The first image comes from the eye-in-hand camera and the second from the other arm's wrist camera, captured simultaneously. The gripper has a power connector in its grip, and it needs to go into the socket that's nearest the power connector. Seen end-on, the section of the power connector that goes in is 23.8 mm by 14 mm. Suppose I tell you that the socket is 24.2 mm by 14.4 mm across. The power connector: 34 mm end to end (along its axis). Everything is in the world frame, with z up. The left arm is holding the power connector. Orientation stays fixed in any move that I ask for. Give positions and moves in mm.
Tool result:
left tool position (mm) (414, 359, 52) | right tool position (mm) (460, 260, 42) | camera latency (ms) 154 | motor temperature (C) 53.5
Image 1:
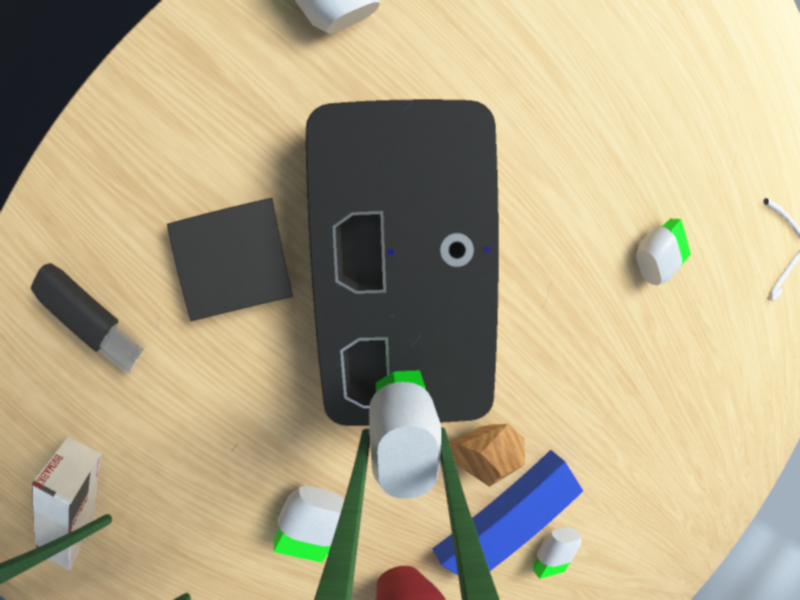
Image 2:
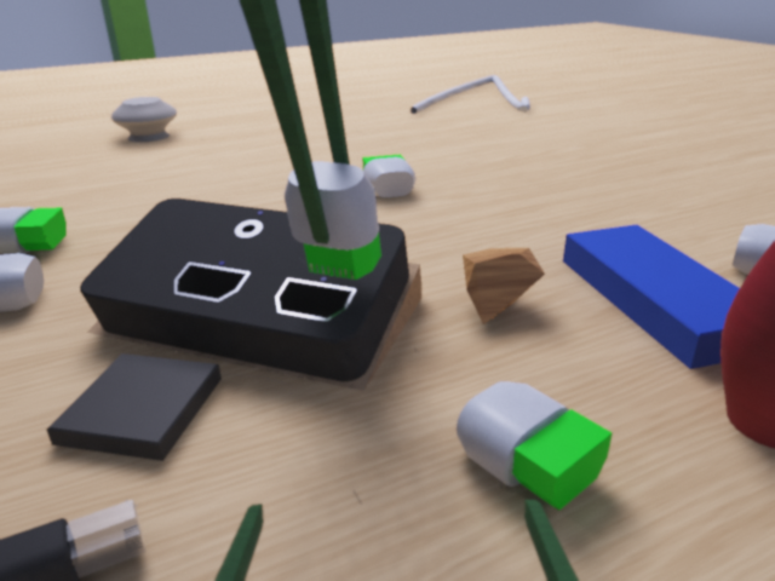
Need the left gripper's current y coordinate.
359 mm
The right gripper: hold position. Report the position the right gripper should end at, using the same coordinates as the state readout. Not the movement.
(460, 260, 42)
